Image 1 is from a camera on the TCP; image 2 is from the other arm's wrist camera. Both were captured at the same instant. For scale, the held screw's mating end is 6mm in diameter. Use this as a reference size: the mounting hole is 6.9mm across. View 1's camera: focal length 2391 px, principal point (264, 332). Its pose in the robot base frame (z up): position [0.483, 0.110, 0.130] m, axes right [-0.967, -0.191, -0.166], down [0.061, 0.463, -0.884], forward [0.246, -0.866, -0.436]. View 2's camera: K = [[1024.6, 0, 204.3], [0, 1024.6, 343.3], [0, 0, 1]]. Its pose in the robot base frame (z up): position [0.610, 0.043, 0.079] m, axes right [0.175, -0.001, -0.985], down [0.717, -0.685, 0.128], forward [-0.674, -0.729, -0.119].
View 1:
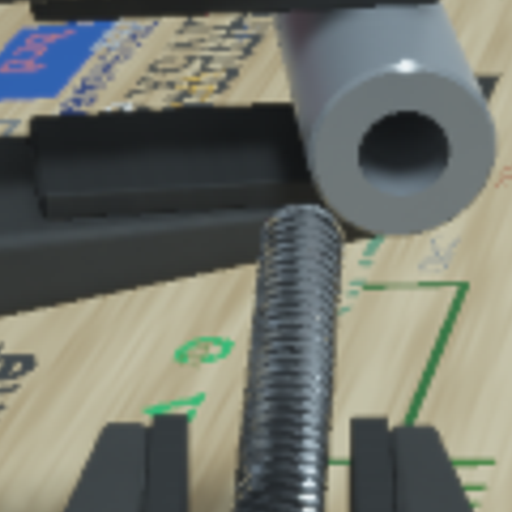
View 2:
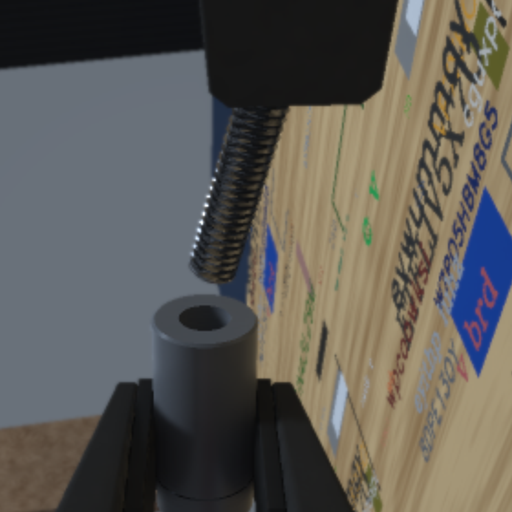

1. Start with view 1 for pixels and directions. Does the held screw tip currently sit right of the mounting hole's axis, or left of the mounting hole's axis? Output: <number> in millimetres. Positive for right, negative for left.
-8.7

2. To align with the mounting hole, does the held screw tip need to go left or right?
right

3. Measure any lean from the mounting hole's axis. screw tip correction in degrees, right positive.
-12

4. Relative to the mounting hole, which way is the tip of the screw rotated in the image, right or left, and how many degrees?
Right, 12 degrees

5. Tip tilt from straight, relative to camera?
11° toward the camera.

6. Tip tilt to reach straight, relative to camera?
11° away from the camera.

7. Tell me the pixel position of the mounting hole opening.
(404, 153)

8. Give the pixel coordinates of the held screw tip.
(302, 234)

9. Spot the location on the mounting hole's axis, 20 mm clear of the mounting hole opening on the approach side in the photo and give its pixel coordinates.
(445, 273)

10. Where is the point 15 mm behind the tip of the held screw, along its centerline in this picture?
(290, 379)

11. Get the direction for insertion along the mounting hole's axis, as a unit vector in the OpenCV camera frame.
[-0.09, -0.47, 0.88]

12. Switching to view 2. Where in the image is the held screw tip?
(211, 270)

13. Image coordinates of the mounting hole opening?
(204, 318)

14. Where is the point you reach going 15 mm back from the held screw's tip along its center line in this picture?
(244, 162)

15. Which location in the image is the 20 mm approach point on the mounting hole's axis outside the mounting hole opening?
(204, 175)

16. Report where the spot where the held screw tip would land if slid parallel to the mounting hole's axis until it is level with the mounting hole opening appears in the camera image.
(211, 352)

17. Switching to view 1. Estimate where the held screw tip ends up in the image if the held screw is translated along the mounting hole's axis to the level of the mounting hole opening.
(286, 167)
